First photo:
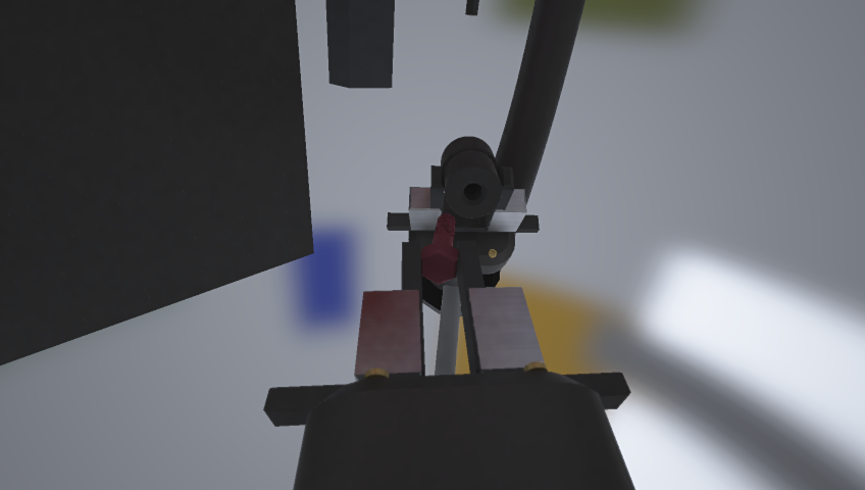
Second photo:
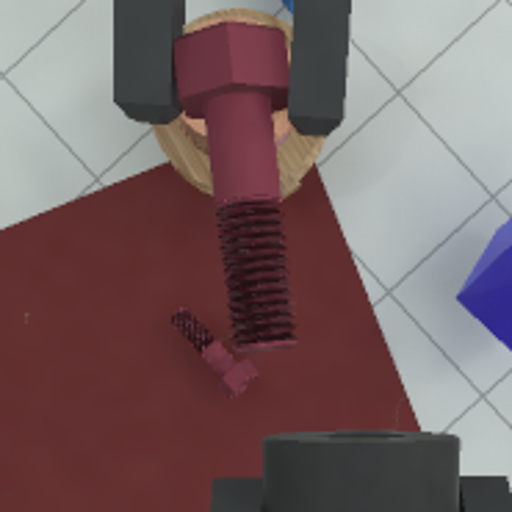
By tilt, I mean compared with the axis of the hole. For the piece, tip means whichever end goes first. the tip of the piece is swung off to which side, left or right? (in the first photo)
right
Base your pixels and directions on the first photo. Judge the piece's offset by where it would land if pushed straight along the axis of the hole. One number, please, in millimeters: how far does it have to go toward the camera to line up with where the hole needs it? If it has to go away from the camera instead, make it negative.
+6.2 mm
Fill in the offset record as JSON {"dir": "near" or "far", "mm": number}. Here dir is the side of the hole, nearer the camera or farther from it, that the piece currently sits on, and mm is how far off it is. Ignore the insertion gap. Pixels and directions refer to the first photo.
{"dir": "far", "mm": 6.2}
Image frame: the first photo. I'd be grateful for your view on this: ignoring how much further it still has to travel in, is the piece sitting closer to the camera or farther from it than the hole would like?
farther
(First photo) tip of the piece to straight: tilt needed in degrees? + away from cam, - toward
-3°
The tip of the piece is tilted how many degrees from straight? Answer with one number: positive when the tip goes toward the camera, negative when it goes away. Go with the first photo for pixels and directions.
-3°
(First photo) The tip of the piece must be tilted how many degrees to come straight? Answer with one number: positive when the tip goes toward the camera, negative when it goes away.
+3°
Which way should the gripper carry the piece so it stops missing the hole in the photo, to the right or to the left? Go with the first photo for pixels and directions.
It should carry it to the right.
